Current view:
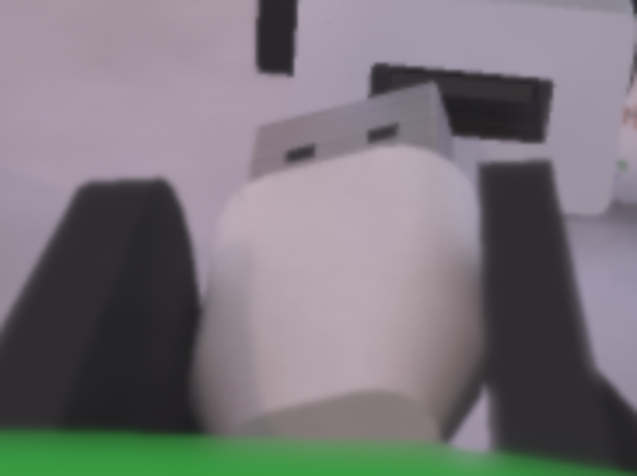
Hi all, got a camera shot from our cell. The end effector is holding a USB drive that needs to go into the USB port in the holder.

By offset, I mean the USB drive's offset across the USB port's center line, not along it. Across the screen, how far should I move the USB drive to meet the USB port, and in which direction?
6.9 mm to the right
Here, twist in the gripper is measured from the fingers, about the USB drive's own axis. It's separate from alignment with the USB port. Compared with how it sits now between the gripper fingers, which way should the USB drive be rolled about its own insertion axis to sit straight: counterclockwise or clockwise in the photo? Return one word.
clockwise
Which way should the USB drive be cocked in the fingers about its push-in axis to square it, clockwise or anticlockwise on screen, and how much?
clockwise, 12°
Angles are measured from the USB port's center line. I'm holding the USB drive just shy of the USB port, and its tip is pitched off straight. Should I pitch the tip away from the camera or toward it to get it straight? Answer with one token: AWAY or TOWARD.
AWAY
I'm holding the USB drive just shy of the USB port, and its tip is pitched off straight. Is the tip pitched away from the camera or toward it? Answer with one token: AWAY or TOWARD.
TOWARD
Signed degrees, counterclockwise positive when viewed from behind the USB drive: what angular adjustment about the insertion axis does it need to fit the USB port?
-21
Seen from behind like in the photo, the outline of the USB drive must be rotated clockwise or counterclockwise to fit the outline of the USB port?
clockwise
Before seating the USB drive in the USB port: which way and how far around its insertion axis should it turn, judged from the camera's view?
clockwise 21°
